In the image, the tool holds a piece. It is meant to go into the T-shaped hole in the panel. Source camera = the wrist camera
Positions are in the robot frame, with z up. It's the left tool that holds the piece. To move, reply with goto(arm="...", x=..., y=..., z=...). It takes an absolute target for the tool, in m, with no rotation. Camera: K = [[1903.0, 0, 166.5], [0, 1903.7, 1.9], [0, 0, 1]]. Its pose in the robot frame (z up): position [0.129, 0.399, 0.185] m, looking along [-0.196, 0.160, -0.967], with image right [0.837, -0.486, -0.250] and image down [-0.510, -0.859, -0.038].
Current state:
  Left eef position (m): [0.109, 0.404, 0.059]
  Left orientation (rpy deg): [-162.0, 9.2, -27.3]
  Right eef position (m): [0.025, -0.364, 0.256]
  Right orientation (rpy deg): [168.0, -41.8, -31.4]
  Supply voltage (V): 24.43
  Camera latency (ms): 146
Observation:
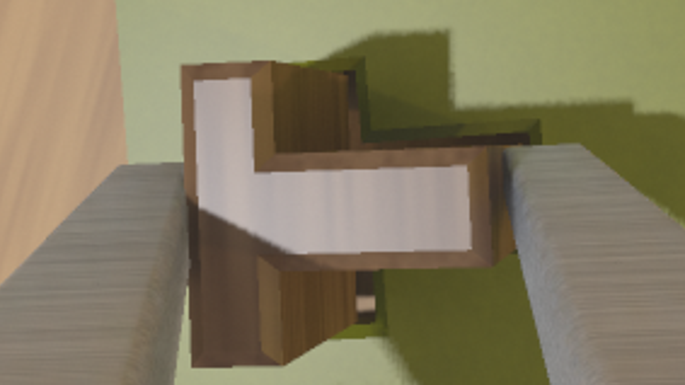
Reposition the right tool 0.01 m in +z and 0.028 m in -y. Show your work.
Now at [0.025, -0.364, 0.256]
Move by [0.000, -0.028, 0.010]
x: 0.025 + 0.000 = 0.025
y: -0.364 - 0.028 = -0.392
z: 0.256 + 0.010 = 0.266
=> goto(arm="right", x=0.025, y=-0.392, z=0.266)

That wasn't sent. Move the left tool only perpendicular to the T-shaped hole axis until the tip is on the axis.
goto(arm="left", x=0.109, y=0.404, z=0.059)

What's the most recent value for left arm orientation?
[-162.0, 9.2, -27.3]
